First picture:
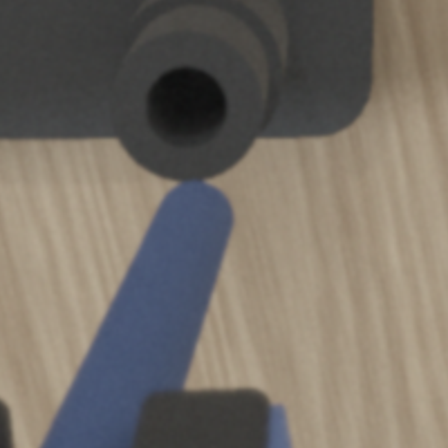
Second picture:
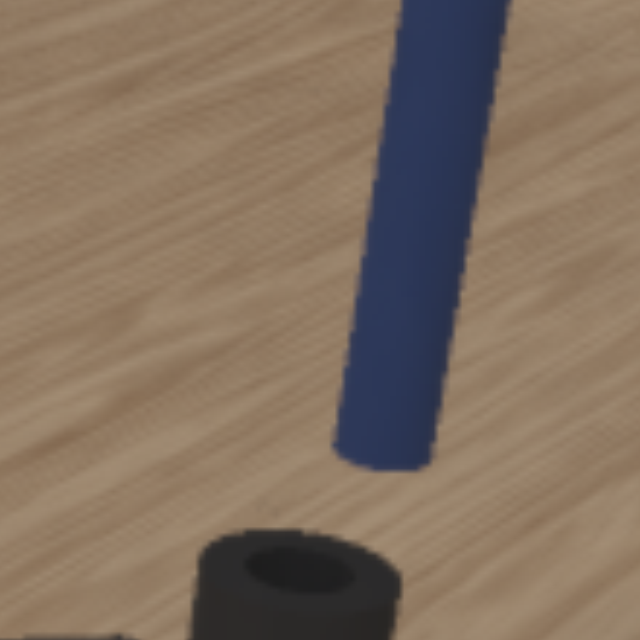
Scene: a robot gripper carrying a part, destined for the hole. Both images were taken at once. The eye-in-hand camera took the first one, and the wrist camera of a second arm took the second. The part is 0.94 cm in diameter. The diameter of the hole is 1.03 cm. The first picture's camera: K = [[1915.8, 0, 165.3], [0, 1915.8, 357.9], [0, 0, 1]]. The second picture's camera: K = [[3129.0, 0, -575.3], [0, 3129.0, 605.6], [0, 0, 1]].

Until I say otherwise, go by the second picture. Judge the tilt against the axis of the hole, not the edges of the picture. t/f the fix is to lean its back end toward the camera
false
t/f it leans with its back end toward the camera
true
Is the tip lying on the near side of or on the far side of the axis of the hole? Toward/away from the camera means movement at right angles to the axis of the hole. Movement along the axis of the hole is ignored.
far side
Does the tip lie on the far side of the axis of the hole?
yes
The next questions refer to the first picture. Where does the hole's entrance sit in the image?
(186, 107)
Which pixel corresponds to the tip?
(195, 218)
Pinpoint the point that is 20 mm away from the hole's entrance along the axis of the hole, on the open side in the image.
(174, 141)
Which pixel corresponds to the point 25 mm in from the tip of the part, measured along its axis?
(175, 268)
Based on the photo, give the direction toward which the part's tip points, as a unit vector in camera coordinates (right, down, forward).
[0.10, -0.29, 0.95]
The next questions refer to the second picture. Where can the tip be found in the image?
(382, 451)
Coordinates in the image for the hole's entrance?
(300, 570)
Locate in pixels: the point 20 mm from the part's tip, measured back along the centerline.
(413, 260)
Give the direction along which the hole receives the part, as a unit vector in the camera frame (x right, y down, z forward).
[-0.02, 0.90, 0.44]
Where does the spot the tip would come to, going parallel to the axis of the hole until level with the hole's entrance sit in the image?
(368, 536)
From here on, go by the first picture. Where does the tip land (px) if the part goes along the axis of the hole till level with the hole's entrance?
(200, 201)
